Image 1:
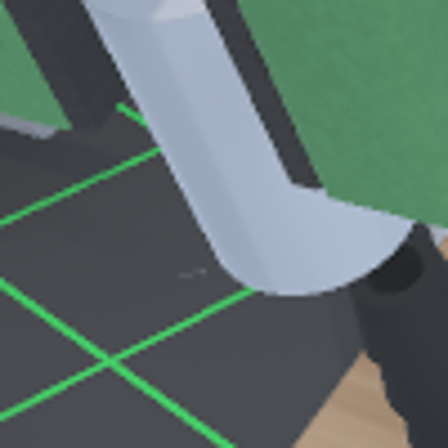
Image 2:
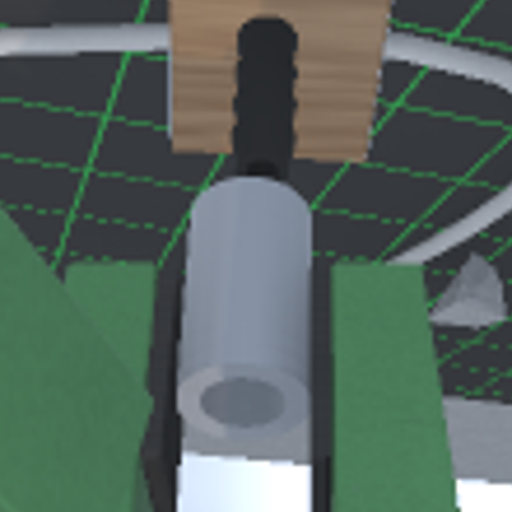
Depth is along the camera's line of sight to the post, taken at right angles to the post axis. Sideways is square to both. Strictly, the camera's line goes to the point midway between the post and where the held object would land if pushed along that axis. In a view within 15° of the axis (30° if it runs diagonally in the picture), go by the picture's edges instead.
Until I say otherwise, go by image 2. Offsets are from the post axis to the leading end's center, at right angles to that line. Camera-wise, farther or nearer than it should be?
Nearer
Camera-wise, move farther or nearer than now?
Farther
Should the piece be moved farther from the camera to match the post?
Yes
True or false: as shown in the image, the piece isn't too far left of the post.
False
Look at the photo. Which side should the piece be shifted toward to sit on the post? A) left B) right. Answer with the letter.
B
